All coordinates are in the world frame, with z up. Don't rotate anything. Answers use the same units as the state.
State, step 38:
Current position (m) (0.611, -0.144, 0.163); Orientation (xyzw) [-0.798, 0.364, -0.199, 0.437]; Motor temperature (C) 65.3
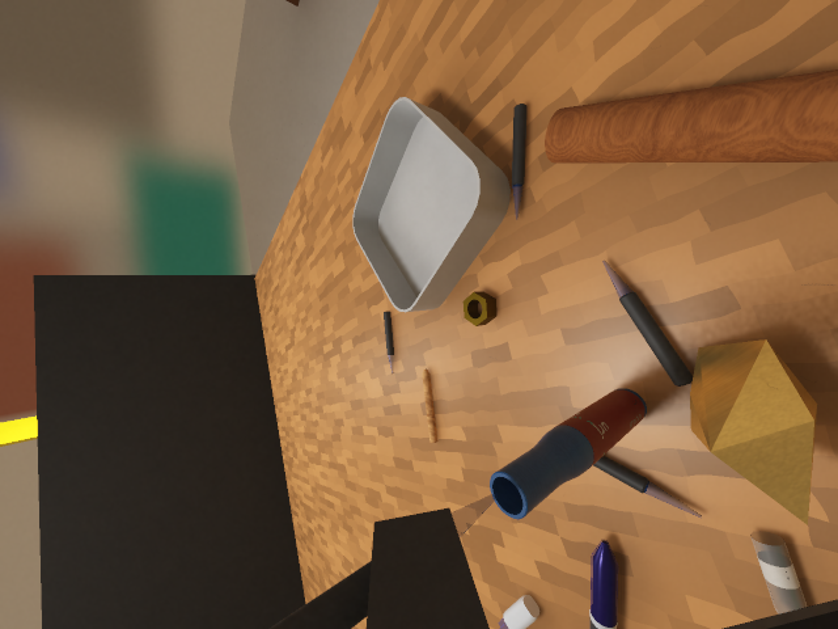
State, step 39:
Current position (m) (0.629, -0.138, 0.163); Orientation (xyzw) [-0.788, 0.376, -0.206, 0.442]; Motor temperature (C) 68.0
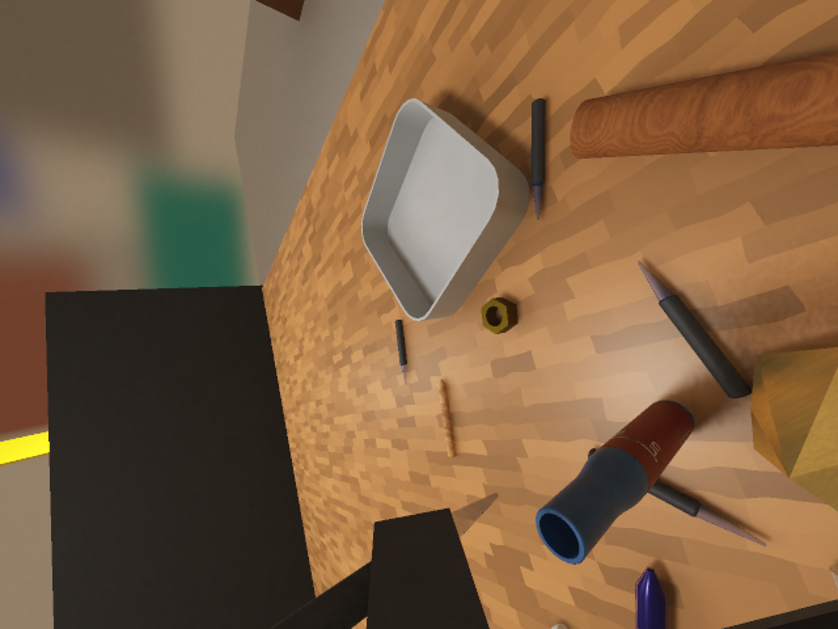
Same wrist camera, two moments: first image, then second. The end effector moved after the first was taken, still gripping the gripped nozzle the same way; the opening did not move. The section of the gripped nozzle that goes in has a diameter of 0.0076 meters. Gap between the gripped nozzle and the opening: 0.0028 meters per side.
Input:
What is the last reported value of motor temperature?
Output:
68.0 C
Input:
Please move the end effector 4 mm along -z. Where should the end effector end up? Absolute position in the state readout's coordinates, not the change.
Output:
(0.629, -0.138, 0.159)
